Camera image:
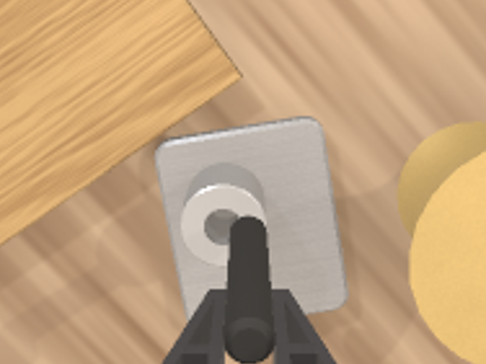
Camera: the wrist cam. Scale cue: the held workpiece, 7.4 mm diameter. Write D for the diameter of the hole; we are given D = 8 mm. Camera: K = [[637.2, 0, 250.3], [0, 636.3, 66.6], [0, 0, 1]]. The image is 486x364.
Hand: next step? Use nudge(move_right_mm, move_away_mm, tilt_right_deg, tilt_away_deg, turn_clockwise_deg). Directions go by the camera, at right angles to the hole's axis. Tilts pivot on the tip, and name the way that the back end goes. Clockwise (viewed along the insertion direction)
nudge(-5.2, 2.0, 0, 0, 0)
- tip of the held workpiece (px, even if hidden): (248, 231)
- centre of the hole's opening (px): (223, 227)
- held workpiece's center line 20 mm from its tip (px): (248, 281)
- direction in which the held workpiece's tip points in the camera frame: [-0.01, -0.16, 0.99]
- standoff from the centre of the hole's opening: 6.1 mm
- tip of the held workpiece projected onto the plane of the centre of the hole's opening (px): (248, 219)
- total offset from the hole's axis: 5.5 mm
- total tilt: 0°
